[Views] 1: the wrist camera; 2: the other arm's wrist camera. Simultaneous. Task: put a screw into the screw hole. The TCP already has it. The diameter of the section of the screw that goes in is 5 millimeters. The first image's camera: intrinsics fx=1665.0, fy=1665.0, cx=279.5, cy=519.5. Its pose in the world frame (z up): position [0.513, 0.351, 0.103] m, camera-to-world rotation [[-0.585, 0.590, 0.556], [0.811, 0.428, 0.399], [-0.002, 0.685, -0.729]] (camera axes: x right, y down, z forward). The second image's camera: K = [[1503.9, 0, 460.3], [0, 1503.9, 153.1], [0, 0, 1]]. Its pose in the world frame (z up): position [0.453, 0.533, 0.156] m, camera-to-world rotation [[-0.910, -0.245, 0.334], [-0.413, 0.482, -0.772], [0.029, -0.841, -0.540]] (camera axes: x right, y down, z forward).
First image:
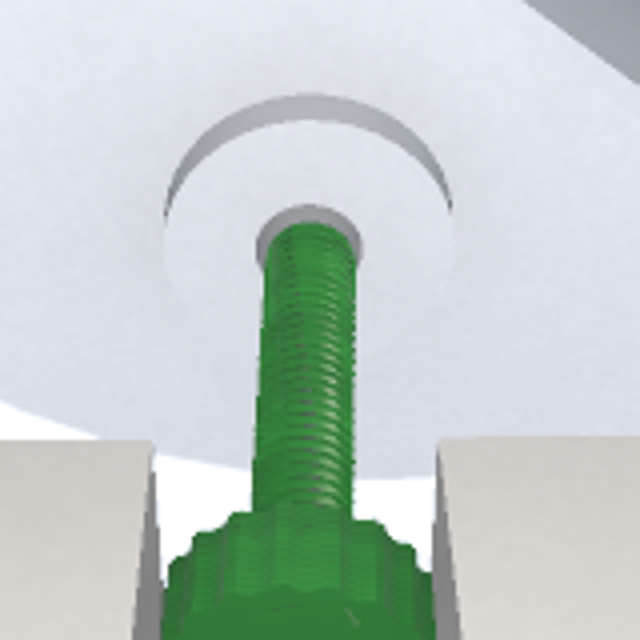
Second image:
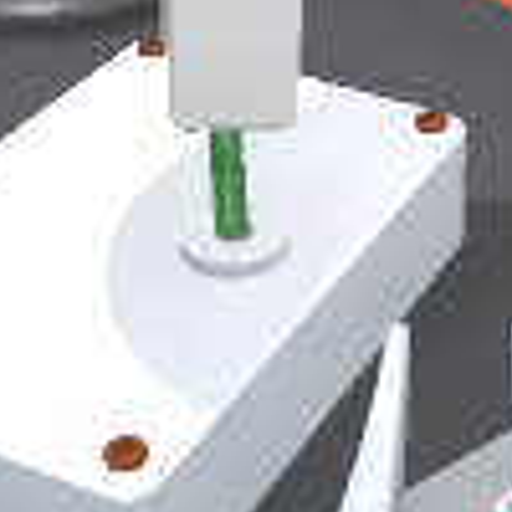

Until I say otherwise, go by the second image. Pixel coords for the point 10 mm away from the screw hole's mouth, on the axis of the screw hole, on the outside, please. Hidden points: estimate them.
(230, 174)

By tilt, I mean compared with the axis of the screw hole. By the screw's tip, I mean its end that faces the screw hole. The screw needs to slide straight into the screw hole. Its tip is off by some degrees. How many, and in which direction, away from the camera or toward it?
2 degrees, toward the camera.

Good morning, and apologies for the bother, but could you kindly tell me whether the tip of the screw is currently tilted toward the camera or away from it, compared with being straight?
Toward

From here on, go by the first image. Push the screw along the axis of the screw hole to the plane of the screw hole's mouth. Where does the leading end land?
(310, 255)

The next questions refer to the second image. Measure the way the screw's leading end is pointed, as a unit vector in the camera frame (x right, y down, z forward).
[-0.02, 0.86, 0.52]

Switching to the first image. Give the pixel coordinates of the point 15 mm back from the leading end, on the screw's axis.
(304, 434)

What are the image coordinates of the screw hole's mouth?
(308, 250)

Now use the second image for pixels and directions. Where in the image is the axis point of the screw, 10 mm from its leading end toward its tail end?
(228, 172)

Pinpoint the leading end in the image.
(231, 230)

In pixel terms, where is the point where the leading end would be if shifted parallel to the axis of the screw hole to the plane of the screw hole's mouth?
(232, 232)

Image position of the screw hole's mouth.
(234, 231)

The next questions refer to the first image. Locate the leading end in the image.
(310, 257)

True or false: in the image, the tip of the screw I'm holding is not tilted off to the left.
True

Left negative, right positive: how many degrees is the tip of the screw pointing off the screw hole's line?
2°

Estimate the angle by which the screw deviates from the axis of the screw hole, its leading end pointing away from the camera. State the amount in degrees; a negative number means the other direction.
0
